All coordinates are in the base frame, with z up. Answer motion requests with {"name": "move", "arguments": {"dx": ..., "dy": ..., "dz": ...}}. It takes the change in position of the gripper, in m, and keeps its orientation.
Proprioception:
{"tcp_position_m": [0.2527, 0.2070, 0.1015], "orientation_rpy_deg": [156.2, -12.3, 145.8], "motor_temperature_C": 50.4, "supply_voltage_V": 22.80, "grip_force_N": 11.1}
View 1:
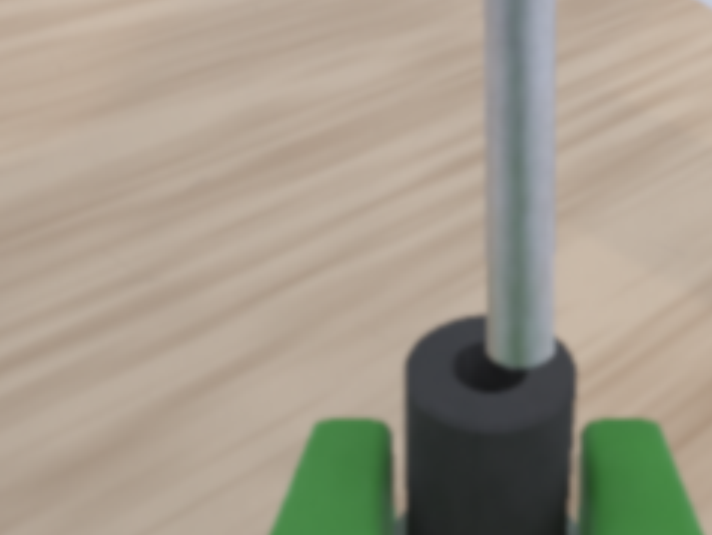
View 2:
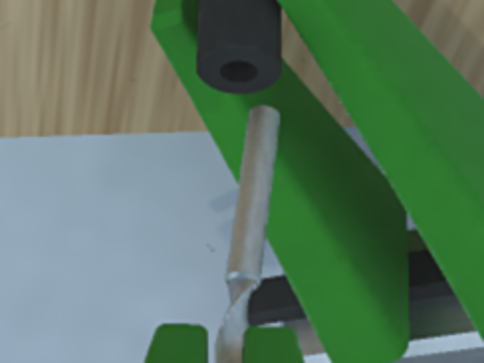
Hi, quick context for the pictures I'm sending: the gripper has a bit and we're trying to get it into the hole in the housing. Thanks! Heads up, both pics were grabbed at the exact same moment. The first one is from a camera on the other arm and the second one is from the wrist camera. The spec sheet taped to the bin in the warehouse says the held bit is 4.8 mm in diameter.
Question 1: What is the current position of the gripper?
[0.2527, 0.2070, 0.1015]
